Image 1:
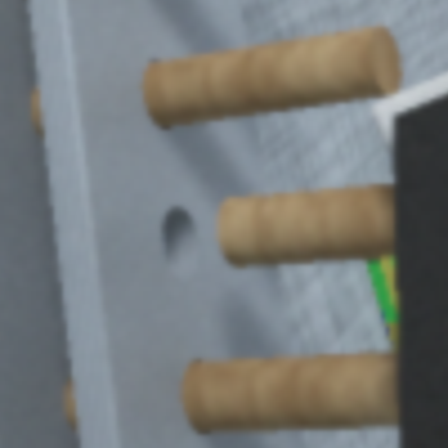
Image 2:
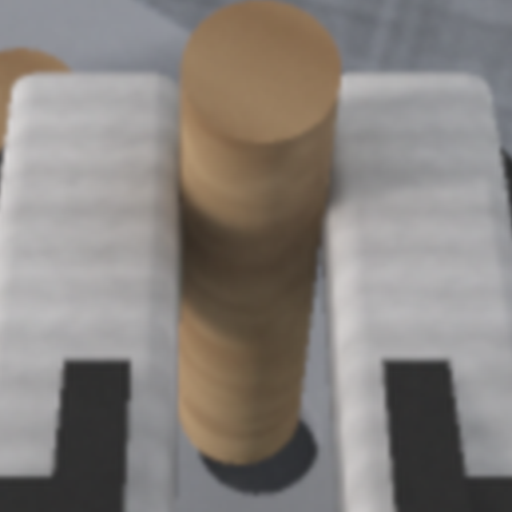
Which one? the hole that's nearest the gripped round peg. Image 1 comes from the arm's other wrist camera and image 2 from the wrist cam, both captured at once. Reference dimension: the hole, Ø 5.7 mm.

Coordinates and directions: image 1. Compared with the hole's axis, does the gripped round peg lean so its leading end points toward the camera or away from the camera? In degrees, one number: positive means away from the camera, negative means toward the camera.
-1
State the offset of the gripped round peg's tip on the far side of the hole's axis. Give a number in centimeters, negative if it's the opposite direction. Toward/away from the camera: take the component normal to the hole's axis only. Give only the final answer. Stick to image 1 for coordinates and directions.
-0.1
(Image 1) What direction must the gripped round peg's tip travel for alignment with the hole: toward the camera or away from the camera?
away
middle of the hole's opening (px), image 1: [180, 242]
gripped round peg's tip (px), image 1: [234, 232]
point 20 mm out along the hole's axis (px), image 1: [414, 220]
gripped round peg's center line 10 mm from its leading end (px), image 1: [352, 223]
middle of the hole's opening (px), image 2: [258, 434]
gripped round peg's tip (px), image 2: [239, 404]
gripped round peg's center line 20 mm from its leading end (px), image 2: [252, 210]
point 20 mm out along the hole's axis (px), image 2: [264, 254]
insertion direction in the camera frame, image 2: [0.00, 0.50, 0.87]
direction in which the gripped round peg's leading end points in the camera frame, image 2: [-0.02, 0.50, 0.87]
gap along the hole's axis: 0.6 cm
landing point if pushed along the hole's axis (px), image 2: [238, 448]
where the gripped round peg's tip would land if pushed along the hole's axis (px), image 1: [173, 238]
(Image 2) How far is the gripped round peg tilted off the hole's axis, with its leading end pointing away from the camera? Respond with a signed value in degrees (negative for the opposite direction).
0
